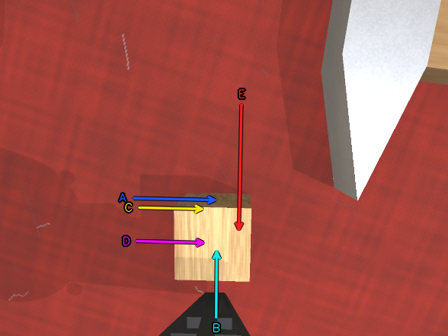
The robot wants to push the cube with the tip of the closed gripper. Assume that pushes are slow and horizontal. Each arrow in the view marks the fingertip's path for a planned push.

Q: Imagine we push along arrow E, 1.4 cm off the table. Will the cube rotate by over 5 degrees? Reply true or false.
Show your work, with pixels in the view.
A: The push goes from [241, 104] to [238, 229].
In the view, it goes mostly down.
The center of mass is at [215, 232].
The push's line passes right of the center of mass.
Pushing down, right of the center of mass, turns it clockwise.
Answer: true
